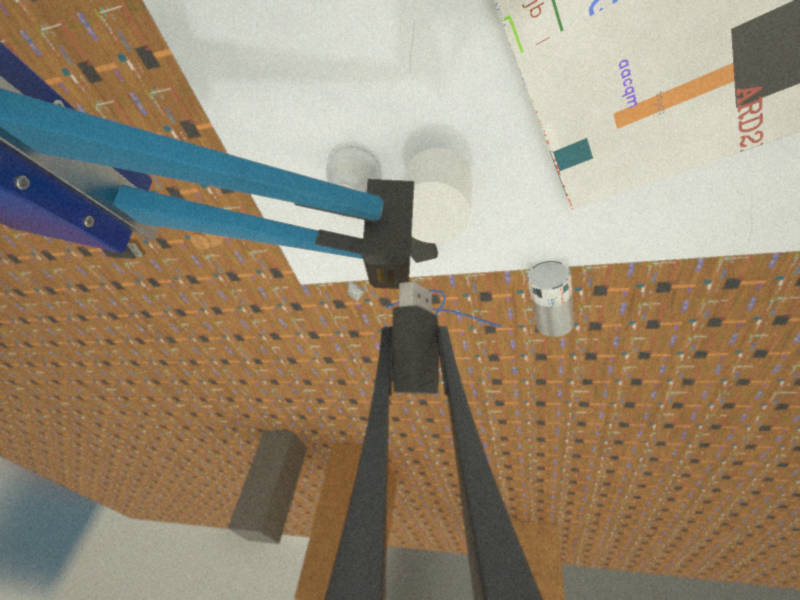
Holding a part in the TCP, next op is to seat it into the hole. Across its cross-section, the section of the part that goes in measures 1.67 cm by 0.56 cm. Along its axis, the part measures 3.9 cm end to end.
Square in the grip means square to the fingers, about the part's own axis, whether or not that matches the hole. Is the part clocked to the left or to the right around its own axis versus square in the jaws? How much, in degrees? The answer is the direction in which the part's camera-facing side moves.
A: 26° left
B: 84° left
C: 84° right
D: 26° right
A
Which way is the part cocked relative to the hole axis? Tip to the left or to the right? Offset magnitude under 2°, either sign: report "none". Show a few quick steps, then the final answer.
Tip at (415, 287)
30 mm back along its center line: (416, 368)
If it were straight, that would be at (411, 368)
The difference has a component of 4.7 px to the right
At about 2.8 px/mm, that's 4.7 / 2.8 = 1.7 mm
Its back end leans asin(1.7 / 30) = 3° that way, so its tip points to the left
Answer: Left
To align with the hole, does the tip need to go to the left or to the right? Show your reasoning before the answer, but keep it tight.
Tip at (415, 287), hole at (386, 276)
Gap along the axis ≈ 3.7 mm
Pushed straight in, it lands at (416, 278)
Its miss has a component of 30.3 px to the right
Scale that way ≈ 2.66 px/mm
Offset = 30.3 / 2.66 = 11.4 mm
Answer: Left
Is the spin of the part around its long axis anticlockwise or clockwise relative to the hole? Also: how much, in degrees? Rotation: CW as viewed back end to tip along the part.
Anticlockwise, 26°
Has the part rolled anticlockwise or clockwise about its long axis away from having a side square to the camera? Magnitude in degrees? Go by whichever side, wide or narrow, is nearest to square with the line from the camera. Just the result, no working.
Anticlockwise, 24°
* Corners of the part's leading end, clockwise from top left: (399, 282), (413, 280), (431, 291), (418, 293)
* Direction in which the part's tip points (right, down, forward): [0.00, -0.97, 0.23]
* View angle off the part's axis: 74°
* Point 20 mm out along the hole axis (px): (382, 329)
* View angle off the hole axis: 73°
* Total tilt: 3°
